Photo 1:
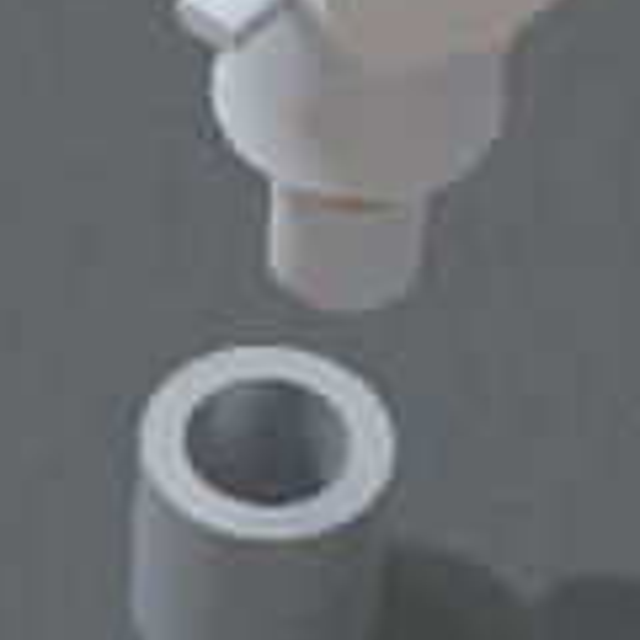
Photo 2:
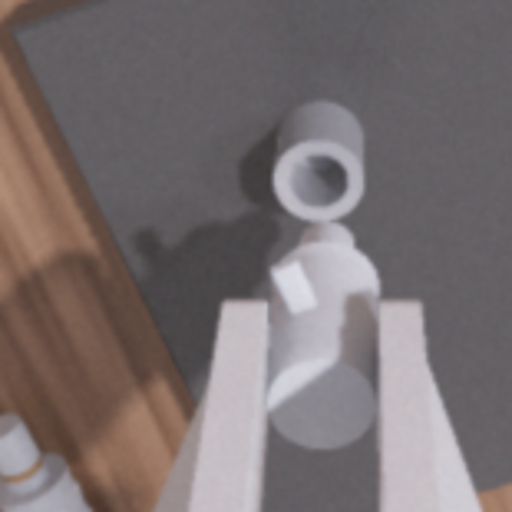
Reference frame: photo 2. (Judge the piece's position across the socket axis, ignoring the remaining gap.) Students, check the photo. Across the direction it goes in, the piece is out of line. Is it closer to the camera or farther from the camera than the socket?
Farther
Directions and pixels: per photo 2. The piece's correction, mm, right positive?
-1 mm
